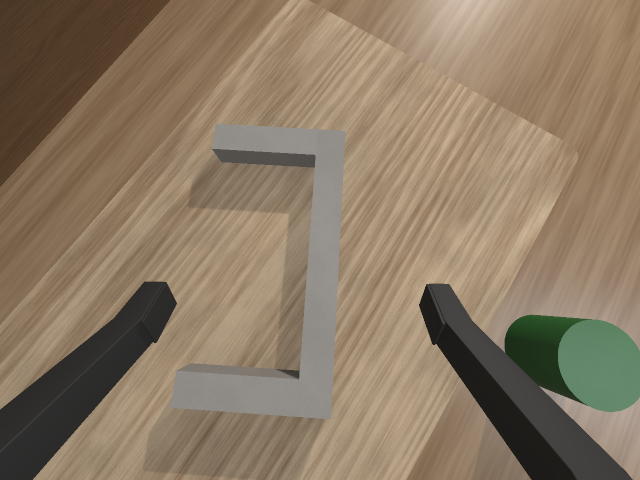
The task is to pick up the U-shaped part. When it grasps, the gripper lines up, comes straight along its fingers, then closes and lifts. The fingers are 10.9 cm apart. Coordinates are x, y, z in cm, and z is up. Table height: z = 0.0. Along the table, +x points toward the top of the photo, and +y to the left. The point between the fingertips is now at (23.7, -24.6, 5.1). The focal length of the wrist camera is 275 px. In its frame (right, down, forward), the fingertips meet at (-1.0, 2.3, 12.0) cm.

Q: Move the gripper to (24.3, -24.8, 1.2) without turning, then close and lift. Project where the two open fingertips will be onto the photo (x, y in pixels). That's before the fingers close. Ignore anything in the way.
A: (212, 282) and (401, 284)

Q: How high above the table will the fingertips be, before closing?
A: 1.2 cm

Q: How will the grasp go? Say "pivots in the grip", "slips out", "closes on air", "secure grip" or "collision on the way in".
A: secure grip

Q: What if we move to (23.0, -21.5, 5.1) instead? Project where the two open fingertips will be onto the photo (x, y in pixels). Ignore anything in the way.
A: (100, 309) and (353, 311)

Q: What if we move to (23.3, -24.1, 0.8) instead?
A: (202, 301) and (389, 302)

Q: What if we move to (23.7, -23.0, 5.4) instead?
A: (131, 292) and (388, 294)

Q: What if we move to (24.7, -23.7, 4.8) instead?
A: (159, 270) and (399, 272)
